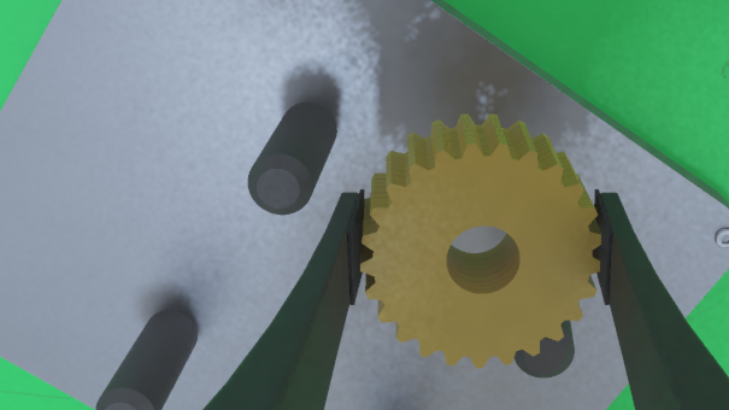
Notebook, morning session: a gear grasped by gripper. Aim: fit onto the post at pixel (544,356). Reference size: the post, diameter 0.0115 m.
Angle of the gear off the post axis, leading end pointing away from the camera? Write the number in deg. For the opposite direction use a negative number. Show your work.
Leading end at [475, 221]
10 mm back along its center line: [480, 244]
If it were straight, that would be at [474, 245]
The difference has a component of 0.1 px nearer to the camera
At about 5.6 px/mm, that's 0.1 / 5.6 = 0.0 mm
Its rear end leans asin(0.0 / 10) = 0° that way
=> 0

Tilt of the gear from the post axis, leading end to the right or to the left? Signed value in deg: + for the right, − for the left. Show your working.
Leading end at [475, 221]
10 mm back along its center line: [480, 244]
If it were straight, that would be at [474, 245]
The difference has a component of 5.5 px to the right
At about 6.1 px/mm, that's 5.5 / 6.1 = 0.9 mm
Its rear end leans asin(0.9 / 10) = 5° that way, so its leading end points to the left
=> -5

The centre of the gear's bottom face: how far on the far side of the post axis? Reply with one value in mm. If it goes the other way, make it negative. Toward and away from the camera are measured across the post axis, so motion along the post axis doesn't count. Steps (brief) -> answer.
Leading end at [475, 221], post at [544, 356]
Gap along the axis ≈ 2.4 mm
Pushed straight on, it lands at [475, 216]
Its miss has a component of 142.5 px nearer to the camera
Scale that way ≈ 5.03 px/mm
Offset = 142.5 / 5.03 = 28.3 mm
=> -28.3
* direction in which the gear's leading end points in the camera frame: [-0.08, -0.36, 0.93]
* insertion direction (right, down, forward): [0.01, -0.37, 0.93]
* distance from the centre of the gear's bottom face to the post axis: 30.5 mm
